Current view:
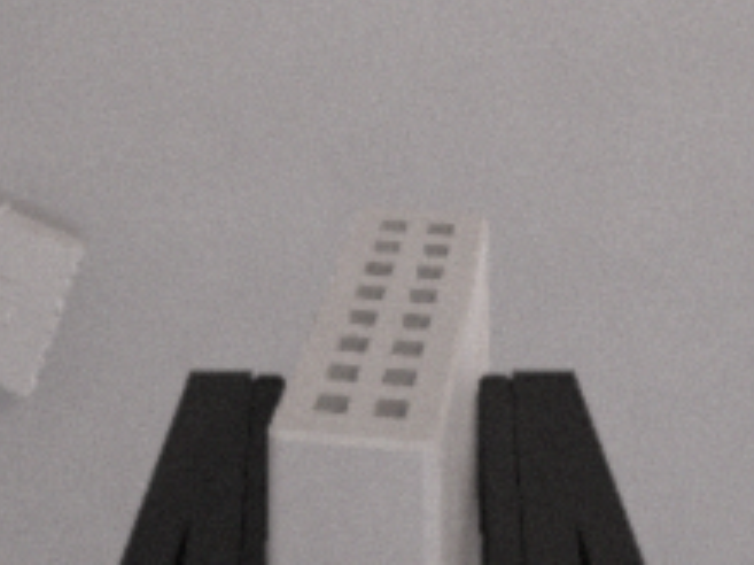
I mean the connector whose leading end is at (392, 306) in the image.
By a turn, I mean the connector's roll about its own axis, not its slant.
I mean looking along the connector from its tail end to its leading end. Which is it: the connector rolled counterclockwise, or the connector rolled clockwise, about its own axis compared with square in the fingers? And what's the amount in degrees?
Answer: Counterclockwise, 9°
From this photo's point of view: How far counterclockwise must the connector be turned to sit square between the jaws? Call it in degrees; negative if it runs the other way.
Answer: 9
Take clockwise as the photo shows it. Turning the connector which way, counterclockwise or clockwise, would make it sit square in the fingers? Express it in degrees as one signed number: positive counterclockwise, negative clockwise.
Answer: 9
